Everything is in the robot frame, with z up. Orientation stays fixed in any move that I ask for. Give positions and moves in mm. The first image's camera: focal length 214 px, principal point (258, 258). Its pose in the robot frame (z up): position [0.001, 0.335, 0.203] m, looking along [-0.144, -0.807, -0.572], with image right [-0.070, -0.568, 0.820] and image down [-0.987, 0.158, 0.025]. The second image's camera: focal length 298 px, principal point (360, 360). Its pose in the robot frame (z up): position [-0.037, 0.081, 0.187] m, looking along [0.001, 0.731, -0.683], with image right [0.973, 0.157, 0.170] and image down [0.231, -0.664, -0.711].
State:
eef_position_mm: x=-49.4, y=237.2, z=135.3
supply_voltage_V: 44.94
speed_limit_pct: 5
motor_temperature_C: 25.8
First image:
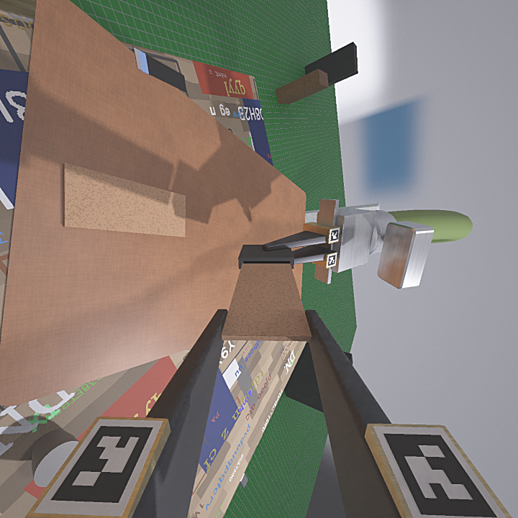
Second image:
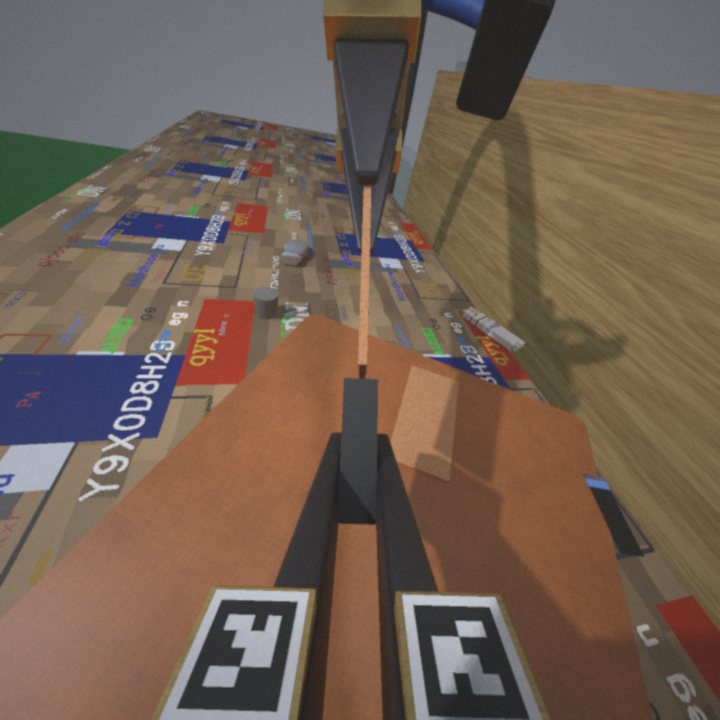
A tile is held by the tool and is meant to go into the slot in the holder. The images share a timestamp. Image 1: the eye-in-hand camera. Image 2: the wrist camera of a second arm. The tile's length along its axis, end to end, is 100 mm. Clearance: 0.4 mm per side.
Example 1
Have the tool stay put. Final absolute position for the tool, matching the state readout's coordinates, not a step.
x=-49.4, y=237.2, z=135.3
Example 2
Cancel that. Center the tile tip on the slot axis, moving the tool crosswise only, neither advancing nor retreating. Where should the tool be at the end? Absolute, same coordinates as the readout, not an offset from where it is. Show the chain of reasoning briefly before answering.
Now at x=-49.4, y=237.2, z=135.3
Move by x=-0.3, y=0.0, z=-0.1
x: -49.4 - 0.3 = -49.7
y: 237.2 + 0.0 = 237.2
z: 135.3 - 0.1 = 135.2
So: x=-49.7, y=237.2, z=135.2
